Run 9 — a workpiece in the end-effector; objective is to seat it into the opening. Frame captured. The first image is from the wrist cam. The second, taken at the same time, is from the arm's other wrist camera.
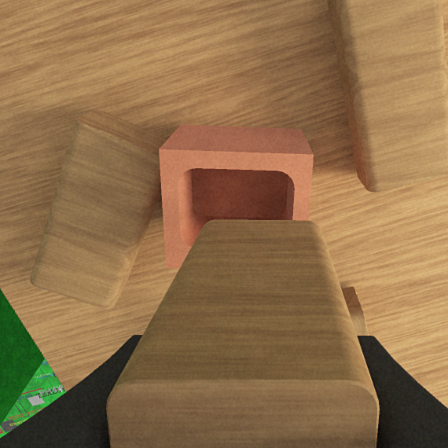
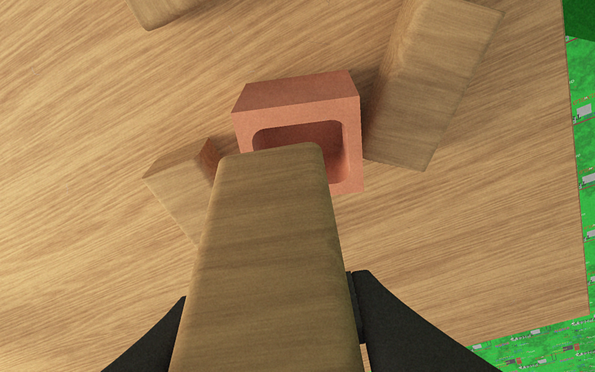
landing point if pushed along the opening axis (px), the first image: (261, 226)
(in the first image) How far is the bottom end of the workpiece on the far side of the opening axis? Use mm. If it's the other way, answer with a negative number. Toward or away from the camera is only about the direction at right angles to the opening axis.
+7
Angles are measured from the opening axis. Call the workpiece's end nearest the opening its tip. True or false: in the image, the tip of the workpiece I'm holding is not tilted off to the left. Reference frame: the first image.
True
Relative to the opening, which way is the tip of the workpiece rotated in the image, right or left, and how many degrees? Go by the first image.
Right, 3 degrees
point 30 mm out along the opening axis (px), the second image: (301, 188)
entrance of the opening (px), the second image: (302, 157)
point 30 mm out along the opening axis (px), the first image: (232, 242)
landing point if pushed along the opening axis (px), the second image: (279, 147)
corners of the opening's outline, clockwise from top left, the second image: (248, 130), (346, 117), (350, 181), (263, 191)
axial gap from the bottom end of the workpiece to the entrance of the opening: 31 mm
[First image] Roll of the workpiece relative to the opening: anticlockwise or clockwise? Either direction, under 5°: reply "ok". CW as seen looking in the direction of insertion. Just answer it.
ok
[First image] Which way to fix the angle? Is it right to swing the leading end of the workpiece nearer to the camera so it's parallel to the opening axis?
yes
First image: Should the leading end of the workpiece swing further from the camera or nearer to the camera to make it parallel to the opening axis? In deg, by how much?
7° nearer
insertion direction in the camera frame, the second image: [0.01, -0.53, 0.85]
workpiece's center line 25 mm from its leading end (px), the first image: (259, 292)
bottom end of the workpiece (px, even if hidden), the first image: (261, 261)
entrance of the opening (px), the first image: (236, 210)
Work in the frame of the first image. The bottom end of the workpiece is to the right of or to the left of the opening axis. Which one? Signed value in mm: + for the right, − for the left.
+11
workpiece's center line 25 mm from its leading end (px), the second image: (274, 220)
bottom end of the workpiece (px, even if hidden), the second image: (275, 179)
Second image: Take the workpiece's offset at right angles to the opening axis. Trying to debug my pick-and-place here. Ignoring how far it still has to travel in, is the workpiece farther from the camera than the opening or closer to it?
Closer
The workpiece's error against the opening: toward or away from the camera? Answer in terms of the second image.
Toward
